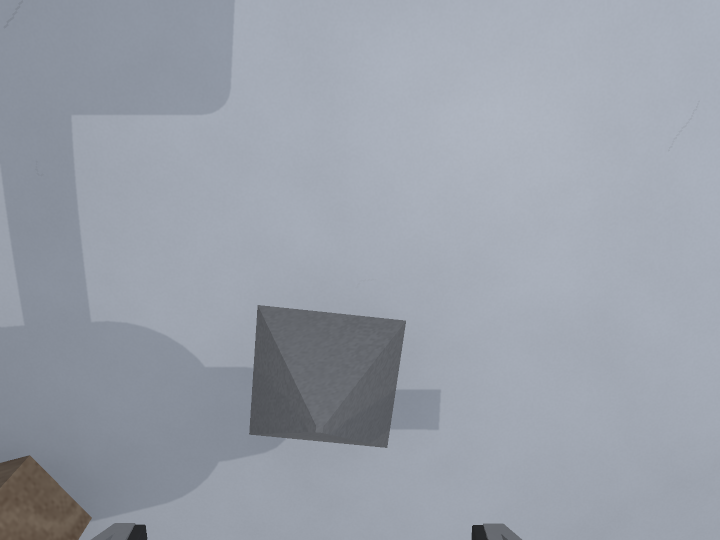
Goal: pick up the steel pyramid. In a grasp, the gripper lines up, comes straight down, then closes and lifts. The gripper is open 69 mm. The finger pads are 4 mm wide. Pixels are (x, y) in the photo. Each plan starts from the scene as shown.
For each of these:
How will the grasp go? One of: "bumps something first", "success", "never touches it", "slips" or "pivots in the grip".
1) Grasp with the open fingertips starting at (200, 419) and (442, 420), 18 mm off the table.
slips
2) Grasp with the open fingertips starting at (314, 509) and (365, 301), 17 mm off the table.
slips
